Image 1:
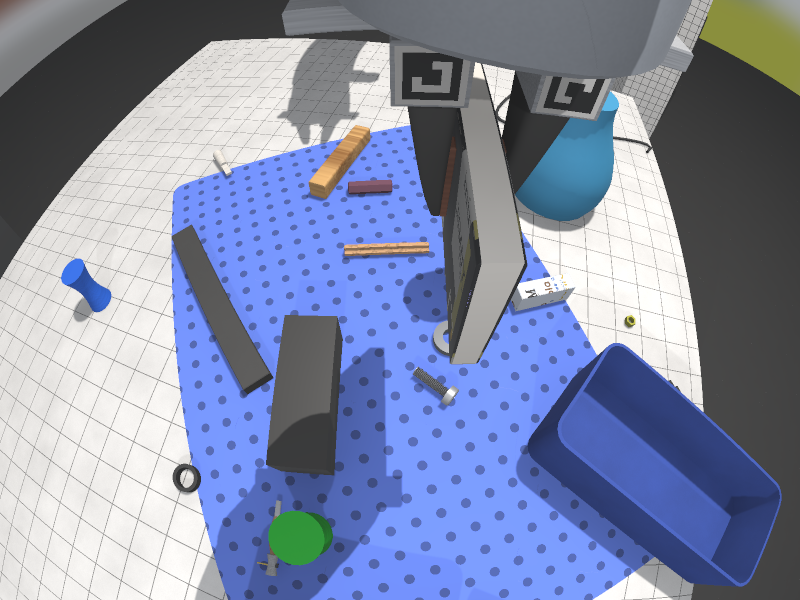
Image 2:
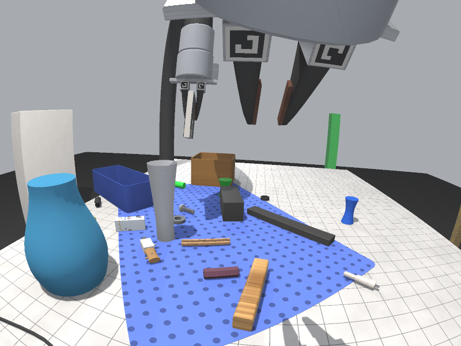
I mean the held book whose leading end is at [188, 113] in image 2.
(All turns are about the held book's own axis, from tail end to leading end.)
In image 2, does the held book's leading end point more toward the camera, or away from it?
toward
